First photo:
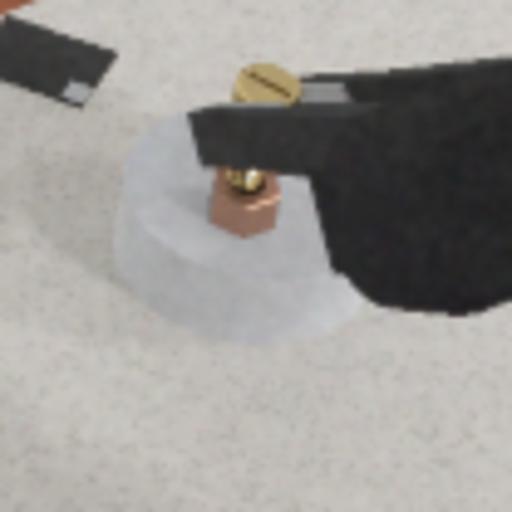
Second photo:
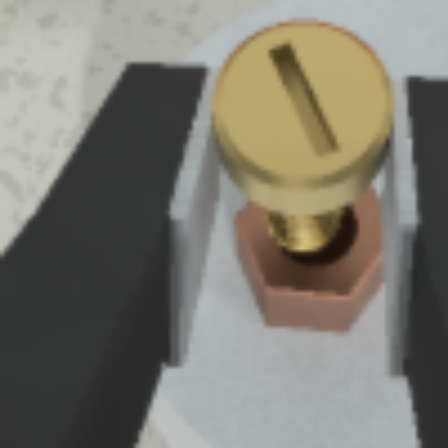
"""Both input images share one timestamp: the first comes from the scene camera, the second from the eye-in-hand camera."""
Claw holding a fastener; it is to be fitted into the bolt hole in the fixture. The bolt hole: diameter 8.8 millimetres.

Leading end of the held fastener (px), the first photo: x=243, y=176
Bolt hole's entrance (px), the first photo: x=247, y=182
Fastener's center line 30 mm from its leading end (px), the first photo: x=268, y=87
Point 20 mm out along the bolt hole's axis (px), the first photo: x=259, y=118
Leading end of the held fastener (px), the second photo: x=303, y=214
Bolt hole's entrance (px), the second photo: x=315, y=226
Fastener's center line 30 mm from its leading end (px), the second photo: x=303, y=103
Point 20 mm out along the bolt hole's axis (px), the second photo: x=320, y=138
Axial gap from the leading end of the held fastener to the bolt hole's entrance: 2 mm
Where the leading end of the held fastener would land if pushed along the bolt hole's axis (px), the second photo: x=303, y=223
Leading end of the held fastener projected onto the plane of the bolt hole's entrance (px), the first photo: x=242, y=183
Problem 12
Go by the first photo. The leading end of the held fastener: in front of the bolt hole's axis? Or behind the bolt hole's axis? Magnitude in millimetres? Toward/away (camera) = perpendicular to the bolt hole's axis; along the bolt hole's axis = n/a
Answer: In front, 1 mm
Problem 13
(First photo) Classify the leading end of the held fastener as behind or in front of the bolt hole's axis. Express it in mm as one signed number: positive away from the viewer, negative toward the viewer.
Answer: -1
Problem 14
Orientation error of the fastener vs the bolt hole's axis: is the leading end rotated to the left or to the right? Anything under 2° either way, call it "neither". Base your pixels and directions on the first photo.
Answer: Left
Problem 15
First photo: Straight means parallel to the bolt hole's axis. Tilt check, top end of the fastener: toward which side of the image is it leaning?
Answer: Right
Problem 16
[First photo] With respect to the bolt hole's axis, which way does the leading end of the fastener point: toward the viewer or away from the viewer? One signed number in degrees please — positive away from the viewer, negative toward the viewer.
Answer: 5
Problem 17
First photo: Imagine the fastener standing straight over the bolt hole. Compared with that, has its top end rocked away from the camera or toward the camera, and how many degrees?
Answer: Toward the camera, 5 degrees.
